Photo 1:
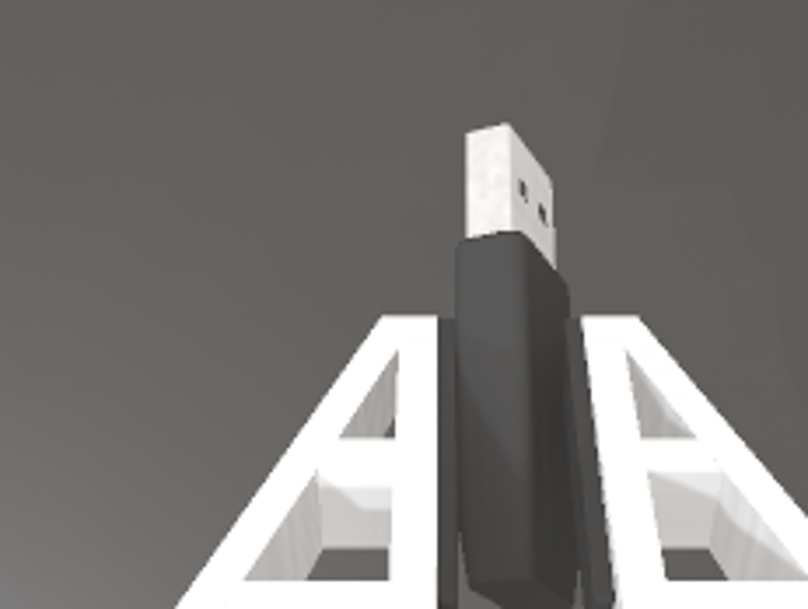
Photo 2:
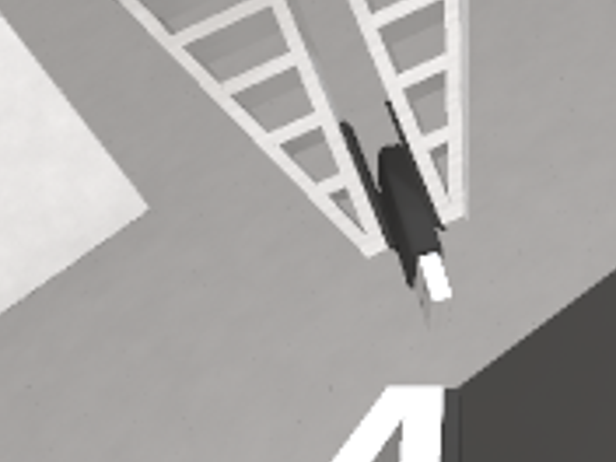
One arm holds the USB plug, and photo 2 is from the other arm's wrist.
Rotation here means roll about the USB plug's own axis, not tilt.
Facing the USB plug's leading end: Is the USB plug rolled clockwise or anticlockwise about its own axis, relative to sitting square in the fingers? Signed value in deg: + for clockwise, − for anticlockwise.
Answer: 24
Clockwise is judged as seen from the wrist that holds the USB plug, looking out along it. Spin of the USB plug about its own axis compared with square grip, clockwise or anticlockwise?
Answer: anticlockwise
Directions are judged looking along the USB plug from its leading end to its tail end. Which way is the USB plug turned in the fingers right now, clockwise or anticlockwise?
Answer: clockwise
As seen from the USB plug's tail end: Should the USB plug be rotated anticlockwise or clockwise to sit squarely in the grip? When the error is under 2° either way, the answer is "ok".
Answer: clockwise
